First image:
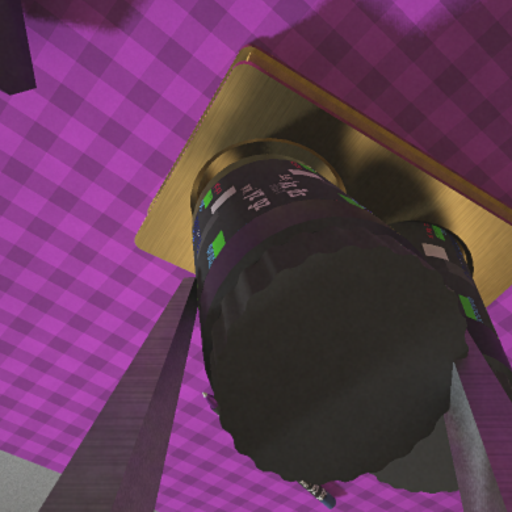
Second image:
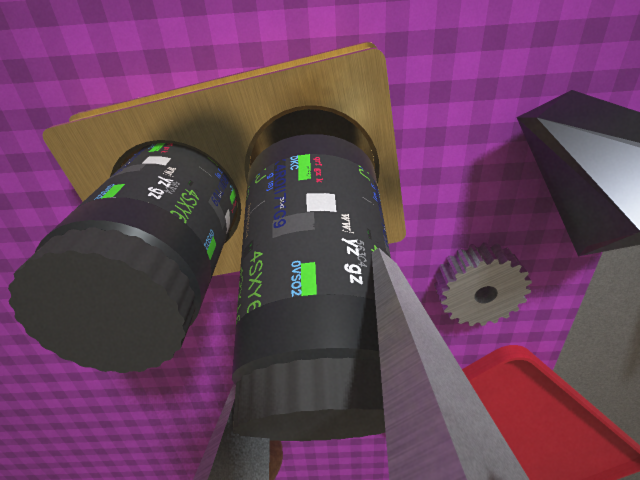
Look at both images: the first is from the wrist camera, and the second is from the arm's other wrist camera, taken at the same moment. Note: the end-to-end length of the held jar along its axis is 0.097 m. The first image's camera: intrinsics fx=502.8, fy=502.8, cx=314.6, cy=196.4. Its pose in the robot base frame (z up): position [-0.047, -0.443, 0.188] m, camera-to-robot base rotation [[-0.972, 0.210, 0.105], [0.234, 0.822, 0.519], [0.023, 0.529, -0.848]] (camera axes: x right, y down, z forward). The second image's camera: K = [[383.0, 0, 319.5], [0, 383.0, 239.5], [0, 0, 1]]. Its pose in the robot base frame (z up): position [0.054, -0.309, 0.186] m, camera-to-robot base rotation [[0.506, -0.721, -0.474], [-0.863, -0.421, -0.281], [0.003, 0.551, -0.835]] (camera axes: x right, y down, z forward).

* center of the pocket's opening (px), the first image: (269, 209)
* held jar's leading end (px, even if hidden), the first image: (266, 225)
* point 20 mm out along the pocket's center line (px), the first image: (266, 240)
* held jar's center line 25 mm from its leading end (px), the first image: (279, 247)
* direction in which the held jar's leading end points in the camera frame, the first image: [-0.26, -0.24, 0.94]
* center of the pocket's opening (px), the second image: (312, 174)
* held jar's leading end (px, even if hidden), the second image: (311, 181)
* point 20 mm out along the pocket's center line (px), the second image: (311, 194)
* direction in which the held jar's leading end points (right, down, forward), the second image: [-0.05, -0.82, 0.57]
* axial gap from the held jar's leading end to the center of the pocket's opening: 9.6 mm
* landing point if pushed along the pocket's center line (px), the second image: (312, 172)
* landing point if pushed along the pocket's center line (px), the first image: (267, 210)
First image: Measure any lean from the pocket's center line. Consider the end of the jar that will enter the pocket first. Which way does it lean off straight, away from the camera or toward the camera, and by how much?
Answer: Away from the camera, 19.0°
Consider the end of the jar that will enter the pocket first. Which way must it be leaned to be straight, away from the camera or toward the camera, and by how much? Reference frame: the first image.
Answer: Toward the camera, 19.0°
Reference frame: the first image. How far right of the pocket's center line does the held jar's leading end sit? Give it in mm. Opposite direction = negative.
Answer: -0.6
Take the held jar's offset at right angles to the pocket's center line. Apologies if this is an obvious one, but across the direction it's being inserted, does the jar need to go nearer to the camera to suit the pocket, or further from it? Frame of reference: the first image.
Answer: nearer
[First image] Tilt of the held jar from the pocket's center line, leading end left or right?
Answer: left
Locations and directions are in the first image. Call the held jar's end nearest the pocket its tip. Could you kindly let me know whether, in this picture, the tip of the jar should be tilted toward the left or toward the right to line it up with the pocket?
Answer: The tip should be tilted toward the right.
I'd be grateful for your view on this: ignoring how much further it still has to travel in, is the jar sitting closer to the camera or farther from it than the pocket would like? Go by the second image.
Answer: closer
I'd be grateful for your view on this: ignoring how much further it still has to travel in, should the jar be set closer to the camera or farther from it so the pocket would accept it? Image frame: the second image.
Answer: farther
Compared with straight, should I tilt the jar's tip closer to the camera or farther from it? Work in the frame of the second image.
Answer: Farther from the camera.
